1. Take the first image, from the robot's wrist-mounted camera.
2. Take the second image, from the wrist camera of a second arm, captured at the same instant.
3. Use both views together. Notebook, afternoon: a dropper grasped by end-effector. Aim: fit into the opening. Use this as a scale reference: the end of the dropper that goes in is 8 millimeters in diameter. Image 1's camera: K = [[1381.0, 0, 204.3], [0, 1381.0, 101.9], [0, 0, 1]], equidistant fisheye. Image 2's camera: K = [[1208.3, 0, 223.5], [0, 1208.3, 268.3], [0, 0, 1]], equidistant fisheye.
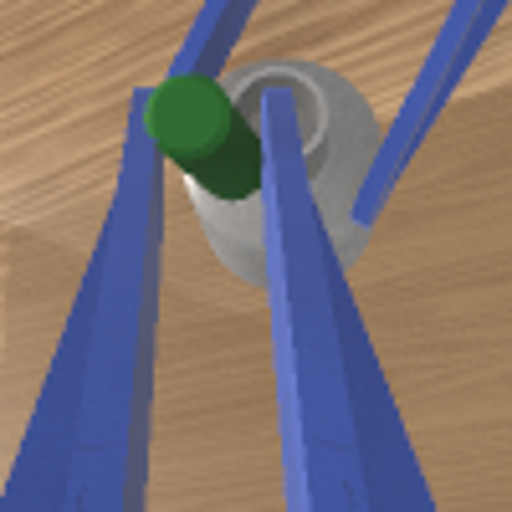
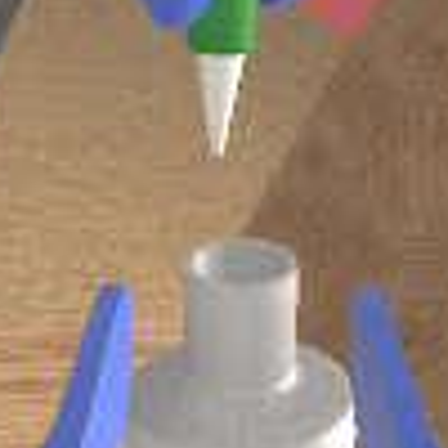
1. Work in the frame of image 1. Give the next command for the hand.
Tilt the dropper's rear end 6 deg to the right and 5 deg away from the viewer, pivoting on its tip. Shift the dropper 6 mm to the right and 15 mm away from the viewer. Then push it straight in.
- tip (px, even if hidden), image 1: (250, 183)
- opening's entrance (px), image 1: (276, 115)
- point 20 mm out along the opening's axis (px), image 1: (272, 78)
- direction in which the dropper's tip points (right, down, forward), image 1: [0.18, 0.21, 0.96]
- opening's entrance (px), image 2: (240, 262)
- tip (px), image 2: (217, 155)
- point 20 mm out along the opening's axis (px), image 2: (240, 142)
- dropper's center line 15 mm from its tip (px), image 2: (219, 66)
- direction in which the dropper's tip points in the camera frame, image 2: [-0.03, 0.95, 0.33]
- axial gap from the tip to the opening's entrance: 12 mm
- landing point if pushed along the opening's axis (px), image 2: (217, 222)
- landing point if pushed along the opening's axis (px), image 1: (254, 201)
